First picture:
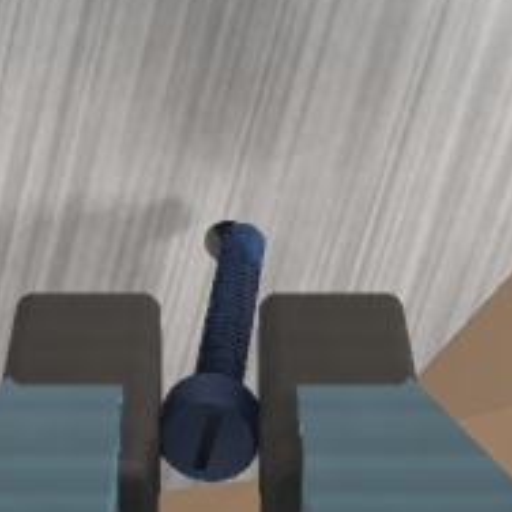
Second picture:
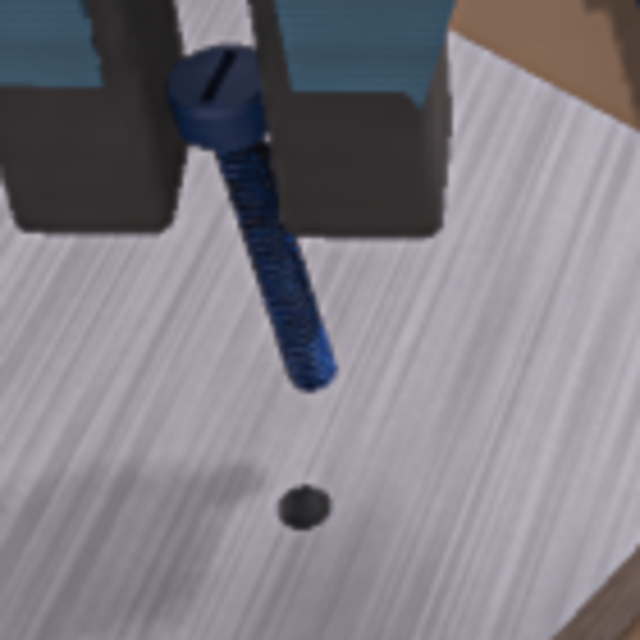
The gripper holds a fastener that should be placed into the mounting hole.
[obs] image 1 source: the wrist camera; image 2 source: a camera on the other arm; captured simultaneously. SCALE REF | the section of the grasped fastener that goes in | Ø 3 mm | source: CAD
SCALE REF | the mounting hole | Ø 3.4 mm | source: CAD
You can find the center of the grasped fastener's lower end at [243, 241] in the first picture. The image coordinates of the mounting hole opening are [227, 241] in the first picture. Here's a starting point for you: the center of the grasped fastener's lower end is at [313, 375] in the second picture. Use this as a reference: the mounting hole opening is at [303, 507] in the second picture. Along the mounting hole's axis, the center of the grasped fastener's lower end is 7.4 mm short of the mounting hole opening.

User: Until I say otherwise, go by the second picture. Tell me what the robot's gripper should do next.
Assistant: Tilt the fastener's rear end 6 degrees right and 2 degrees toward the camera, pivoting on its tip. Shift the fastener 1.9 mm left and 3.9 mm toward the camera. Then slide it straight in.

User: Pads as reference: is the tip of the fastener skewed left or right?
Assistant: Right
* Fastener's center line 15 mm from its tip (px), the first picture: [221, 362]
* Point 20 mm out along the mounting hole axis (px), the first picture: [230, 403]
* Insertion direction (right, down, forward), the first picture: [0.00, -0.39, 0.92]
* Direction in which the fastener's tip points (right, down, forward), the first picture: [0.10, -0.37, 0.92]
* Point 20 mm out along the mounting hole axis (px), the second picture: [262, 284]
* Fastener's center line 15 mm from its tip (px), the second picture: [255, 192]
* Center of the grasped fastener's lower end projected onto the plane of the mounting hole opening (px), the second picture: [326, 452]
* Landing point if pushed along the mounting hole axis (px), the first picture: [242, 188]
